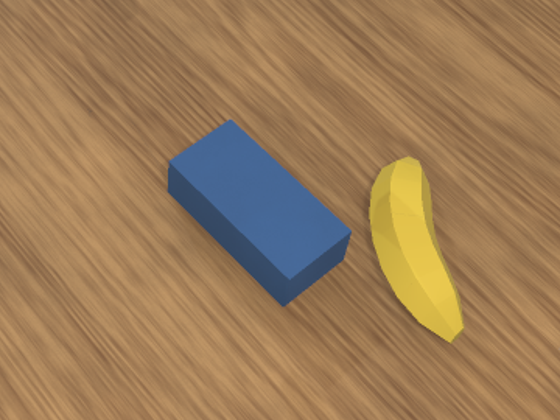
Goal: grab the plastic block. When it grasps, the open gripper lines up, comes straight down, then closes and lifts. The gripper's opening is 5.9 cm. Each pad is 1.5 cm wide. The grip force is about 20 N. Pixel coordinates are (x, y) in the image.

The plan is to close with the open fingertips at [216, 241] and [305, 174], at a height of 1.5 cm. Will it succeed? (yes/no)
yes
